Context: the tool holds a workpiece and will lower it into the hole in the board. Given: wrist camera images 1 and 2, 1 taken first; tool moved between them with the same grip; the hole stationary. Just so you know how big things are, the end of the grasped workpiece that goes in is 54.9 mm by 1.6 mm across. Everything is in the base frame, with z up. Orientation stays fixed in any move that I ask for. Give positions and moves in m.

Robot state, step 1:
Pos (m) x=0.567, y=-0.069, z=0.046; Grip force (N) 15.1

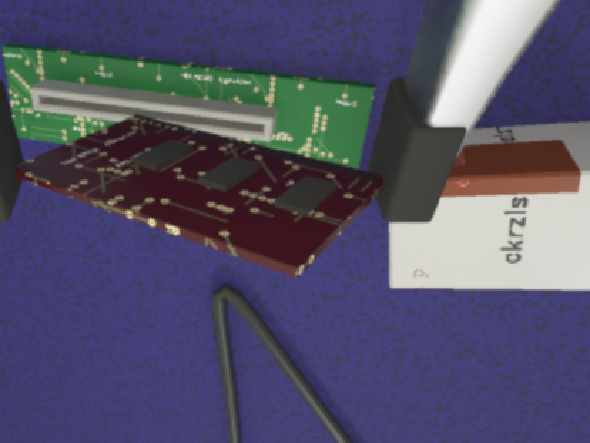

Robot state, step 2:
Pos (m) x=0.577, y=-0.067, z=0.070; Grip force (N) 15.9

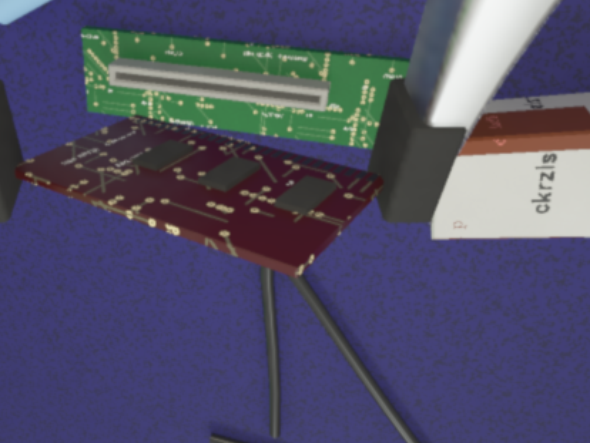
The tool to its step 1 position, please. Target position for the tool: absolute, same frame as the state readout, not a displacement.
x=0.567, y=-0.069, z=0.046

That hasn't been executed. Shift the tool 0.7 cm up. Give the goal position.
x=0.577, y=-0.067, z=0.077
